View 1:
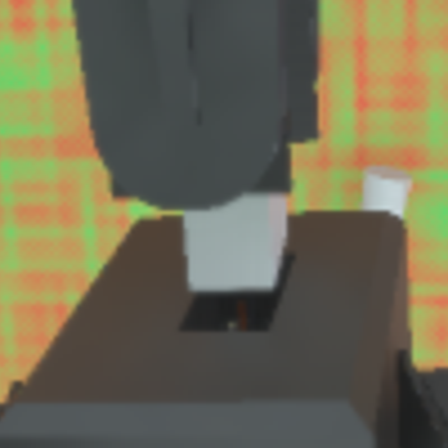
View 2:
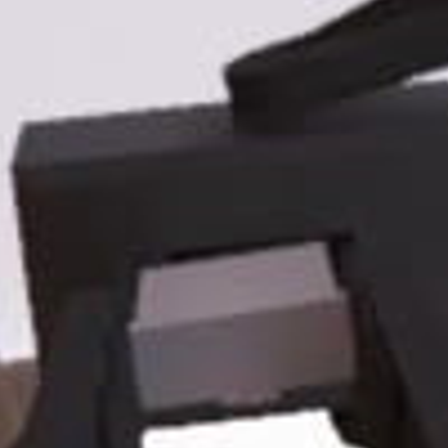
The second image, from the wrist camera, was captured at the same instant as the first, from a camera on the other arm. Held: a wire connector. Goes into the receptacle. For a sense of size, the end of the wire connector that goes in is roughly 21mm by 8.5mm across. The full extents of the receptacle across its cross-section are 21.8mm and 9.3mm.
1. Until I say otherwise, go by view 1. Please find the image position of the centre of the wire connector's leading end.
(242, 260)
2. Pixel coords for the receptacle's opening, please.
(240, 290)
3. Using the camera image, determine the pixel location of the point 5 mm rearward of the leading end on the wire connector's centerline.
(238, 215)
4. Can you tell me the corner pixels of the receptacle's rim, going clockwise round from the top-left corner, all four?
(215, 255), (296, 253), (269, 330), (177, 332)
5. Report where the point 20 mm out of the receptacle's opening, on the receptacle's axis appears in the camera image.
(223, 106)
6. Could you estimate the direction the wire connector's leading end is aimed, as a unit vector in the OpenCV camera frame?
[0.07, 0.94, 0.33]
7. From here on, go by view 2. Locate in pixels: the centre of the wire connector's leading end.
(237, 290)
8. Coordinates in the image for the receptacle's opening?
(264, 279)
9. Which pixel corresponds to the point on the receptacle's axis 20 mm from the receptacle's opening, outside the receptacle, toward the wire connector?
(285, 342)
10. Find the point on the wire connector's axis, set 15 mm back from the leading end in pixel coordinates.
(242, 337)
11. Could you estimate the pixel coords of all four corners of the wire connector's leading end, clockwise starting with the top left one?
(141, 269), (322, 241), (332, 309), (154, 338)
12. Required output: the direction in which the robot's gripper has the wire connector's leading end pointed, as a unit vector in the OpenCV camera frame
[-0.08, -0.27, 0.96]
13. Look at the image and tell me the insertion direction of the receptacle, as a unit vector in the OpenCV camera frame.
[-0.14, -0.26, 0.95]
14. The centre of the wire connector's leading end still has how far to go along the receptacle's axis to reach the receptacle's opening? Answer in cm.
0.21 cm
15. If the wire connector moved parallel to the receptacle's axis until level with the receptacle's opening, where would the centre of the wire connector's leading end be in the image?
(235, 284)
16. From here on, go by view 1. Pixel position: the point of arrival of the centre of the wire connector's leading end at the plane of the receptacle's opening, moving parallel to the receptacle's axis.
(243, 278)
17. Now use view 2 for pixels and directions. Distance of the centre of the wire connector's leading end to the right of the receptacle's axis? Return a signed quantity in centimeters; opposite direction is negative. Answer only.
-0.34
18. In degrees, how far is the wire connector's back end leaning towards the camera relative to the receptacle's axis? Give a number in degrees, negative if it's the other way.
1
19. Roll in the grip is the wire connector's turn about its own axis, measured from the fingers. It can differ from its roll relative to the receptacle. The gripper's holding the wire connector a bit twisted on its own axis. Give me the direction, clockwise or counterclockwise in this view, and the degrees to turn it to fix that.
Clockwise, 4°
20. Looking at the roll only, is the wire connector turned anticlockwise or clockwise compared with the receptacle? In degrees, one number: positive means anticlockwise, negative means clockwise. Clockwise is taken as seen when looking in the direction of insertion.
4
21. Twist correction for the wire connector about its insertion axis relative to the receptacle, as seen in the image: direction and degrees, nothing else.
clockwise 4°
